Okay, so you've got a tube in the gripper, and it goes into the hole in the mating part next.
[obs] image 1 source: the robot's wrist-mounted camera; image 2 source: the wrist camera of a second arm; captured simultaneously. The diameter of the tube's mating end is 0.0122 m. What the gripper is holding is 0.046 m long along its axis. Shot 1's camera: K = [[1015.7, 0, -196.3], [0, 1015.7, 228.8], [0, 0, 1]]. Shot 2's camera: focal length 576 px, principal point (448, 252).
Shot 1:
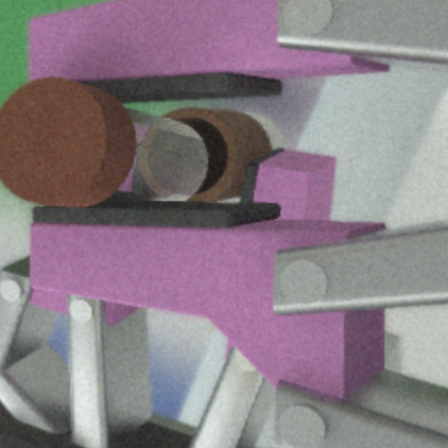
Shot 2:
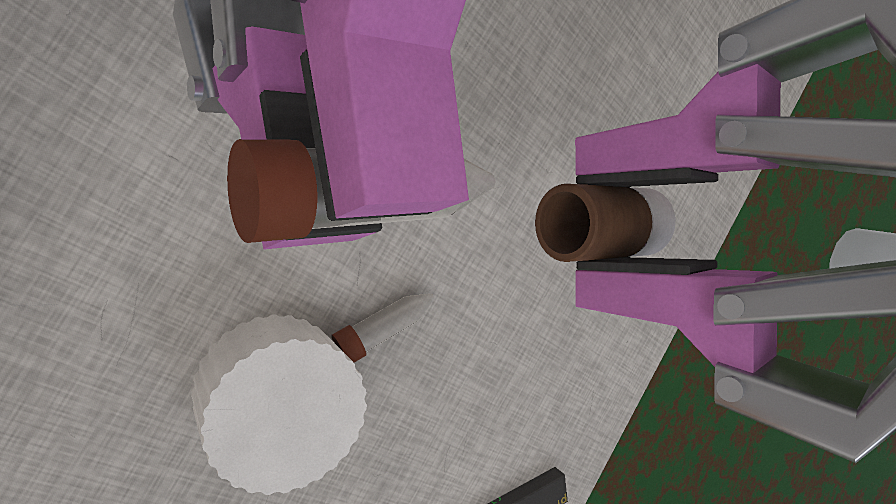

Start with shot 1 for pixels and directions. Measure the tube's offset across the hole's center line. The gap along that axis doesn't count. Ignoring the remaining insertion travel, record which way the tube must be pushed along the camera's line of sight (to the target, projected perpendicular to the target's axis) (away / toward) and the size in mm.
Away, 7.7 mm

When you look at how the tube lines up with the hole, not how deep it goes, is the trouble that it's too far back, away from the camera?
No

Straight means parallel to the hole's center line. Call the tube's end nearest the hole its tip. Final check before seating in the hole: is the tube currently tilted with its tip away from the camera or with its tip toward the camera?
It is tilted with its tip 2.6° toward the camera.

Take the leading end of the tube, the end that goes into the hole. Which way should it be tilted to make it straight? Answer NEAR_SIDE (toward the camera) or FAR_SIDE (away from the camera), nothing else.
FAR_SIDE

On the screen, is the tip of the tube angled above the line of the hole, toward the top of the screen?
No

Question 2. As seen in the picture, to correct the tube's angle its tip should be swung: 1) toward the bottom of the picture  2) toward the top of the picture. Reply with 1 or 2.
2

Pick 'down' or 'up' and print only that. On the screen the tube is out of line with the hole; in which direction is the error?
down

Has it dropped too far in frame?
Yes

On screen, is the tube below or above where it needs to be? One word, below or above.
below
